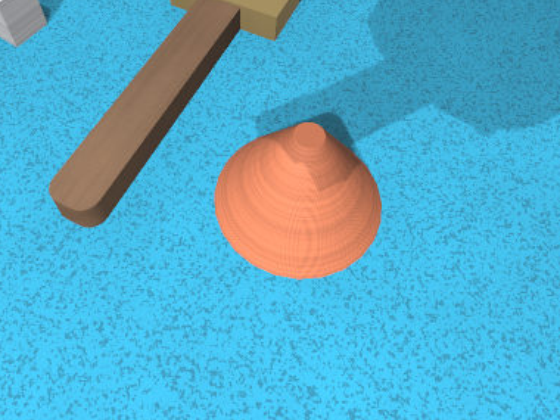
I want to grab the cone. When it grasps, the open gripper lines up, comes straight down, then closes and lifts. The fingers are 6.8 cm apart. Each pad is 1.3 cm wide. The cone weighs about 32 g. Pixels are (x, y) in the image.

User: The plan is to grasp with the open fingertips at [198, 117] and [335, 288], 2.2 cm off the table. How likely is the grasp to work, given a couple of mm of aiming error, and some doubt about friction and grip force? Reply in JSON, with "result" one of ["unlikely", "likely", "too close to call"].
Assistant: {"result": "unlikely"}
